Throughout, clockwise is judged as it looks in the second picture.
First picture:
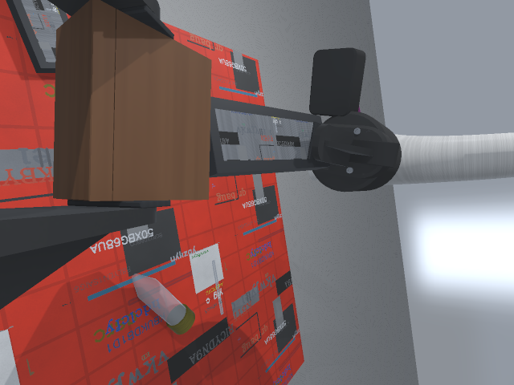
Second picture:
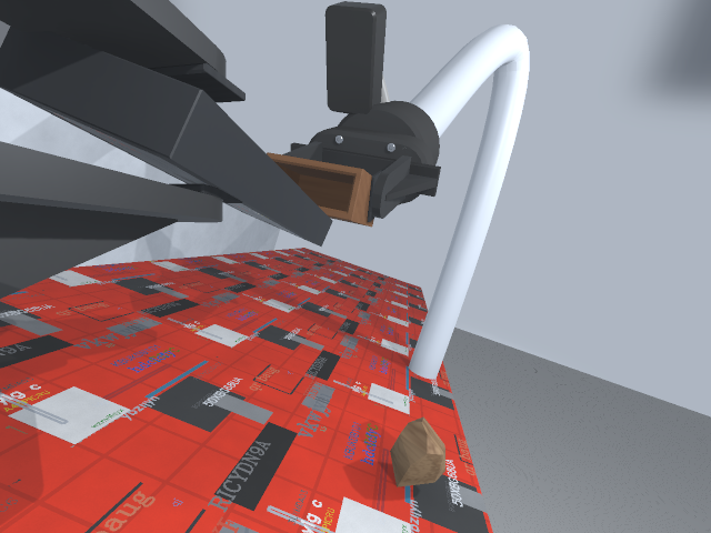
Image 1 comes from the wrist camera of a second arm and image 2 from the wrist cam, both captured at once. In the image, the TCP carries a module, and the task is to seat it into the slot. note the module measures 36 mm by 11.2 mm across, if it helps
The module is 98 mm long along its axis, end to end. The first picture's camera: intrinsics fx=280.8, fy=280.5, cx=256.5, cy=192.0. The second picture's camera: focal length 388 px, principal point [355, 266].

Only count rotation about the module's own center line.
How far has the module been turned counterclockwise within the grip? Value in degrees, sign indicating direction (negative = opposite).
-21.0
